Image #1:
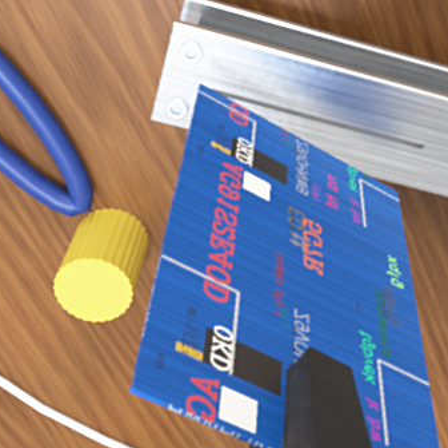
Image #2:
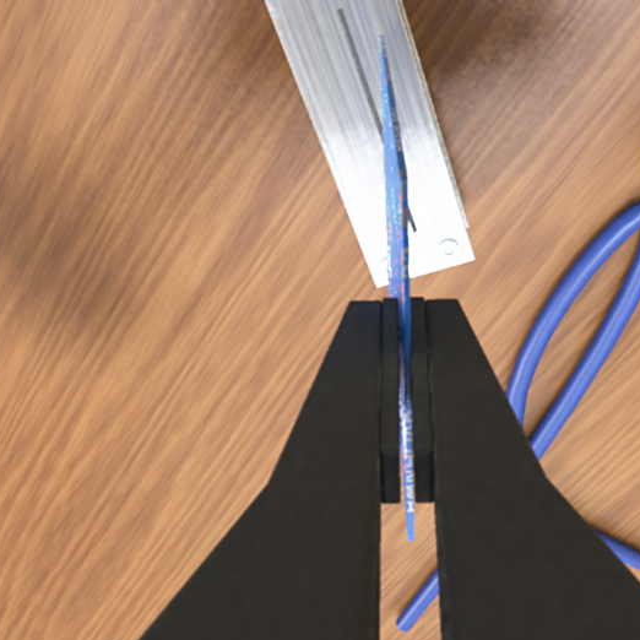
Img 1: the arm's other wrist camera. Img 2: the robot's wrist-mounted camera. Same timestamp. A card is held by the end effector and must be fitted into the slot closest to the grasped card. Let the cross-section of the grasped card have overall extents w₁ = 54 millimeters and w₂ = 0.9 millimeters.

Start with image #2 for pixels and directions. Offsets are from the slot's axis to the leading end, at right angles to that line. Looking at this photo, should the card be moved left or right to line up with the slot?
It should be moved left.
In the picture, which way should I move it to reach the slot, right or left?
left
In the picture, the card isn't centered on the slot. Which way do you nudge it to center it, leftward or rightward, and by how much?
Leftward, 1.4 mm
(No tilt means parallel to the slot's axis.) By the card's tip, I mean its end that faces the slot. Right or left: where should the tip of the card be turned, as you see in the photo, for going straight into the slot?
right
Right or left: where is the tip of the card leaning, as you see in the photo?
left
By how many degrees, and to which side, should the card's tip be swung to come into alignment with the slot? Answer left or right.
2 degrees, right
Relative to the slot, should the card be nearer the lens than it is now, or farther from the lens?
Nearer
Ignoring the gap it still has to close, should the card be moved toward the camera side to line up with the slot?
Yes
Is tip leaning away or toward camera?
away
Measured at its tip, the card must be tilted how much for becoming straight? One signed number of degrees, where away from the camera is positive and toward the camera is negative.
-3°
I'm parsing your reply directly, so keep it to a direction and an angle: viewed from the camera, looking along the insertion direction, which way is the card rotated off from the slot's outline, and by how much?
clockwise 17°
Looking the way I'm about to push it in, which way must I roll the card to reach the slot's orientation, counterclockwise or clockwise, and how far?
Counterclockwise, 17°.
